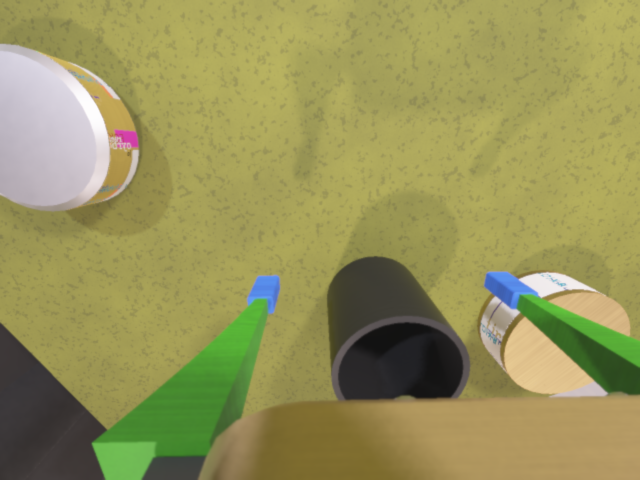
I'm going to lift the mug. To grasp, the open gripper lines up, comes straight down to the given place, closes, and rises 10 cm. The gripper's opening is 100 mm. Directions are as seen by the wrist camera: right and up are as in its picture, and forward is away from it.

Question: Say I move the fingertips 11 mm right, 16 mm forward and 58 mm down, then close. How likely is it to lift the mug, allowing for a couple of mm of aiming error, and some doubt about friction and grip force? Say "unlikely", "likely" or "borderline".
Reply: likely
